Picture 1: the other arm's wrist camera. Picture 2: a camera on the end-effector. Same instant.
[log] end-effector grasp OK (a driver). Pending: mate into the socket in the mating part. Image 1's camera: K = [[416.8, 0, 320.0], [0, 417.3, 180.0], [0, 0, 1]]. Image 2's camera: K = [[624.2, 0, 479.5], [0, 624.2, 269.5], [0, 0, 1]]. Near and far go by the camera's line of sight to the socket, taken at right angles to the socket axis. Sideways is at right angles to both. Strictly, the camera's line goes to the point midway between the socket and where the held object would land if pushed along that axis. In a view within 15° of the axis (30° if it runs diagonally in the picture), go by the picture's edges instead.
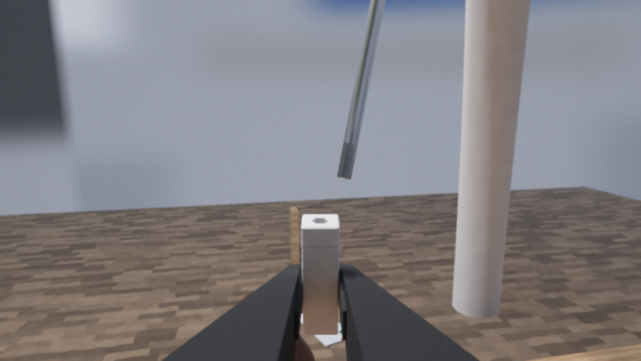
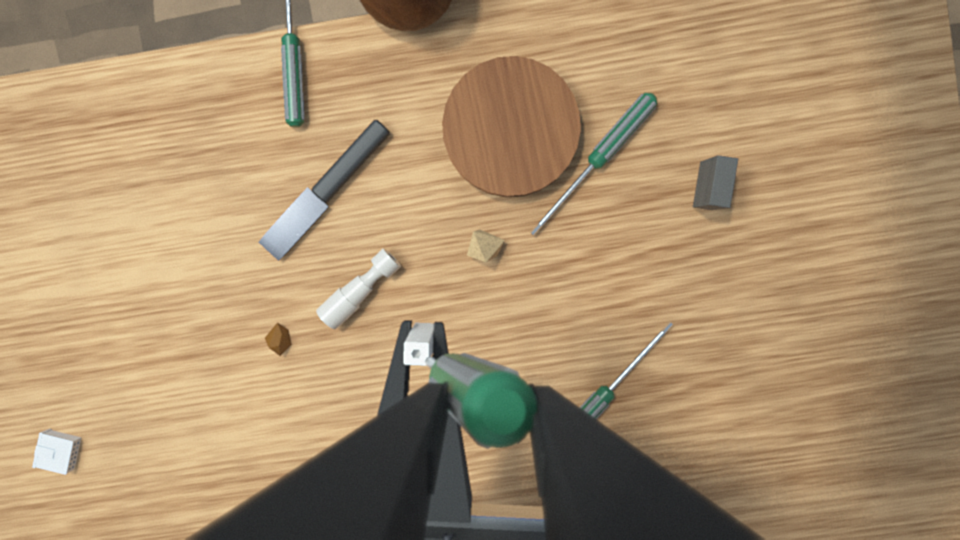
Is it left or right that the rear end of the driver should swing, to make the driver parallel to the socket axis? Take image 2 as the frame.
Left
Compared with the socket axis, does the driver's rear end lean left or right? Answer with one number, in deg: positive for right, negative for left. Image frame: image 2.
6
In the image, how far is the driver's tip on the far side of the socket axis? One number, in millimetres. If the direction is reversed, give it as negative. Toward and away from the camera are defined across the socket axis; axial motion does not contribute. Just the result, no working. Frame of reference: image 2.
-3
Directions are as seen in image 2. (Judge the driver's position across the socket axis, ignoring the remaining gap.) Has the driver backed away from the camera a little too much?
No
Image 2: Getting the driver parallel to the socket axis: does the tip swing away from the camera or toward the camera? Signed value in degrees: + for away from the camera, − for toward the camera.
-17
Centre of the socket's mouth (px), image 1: (320, 220)
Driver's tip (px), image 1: (343, 178)
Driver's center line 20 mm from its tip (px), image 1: (357, 108)
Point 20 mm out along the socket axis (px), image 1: (320, 153)
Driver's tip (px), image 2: (428, 361)
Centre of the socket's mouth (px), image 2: (416, 354)
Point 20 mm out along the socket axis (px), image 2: (410, 368)
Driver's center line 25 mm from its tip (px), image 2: (435, 365)
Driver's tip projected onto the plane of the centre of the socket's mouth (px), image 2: (431, 352)
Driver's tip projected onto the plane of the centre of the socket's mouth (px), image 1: (343, 219)
